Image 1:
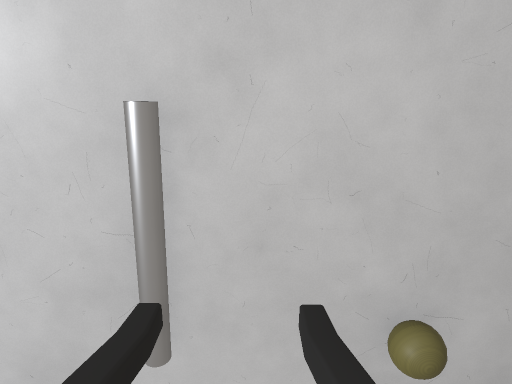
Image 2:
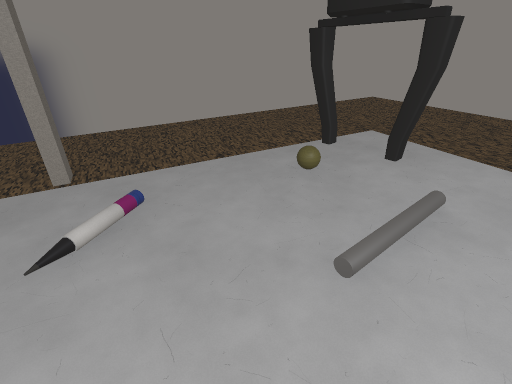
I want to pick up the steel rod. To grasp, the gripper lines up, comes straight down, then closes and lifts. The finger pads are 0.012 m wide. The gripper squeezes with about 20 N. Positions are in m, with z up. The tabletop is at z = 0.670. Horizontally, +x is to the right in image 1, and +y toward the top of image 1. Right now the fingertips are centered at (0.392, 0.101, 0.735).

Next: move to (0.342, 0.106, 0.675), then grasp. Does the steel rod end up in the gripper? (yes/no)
yes

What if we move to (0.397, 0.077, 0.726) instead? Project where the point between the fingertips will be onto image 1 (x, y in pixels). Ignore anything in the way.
(244, 350)

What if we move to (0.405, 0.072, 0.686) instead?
(260, 306)

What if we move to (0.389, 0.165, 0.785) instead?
(187, 204)

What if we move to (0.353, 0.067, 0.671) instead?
(175, 299)
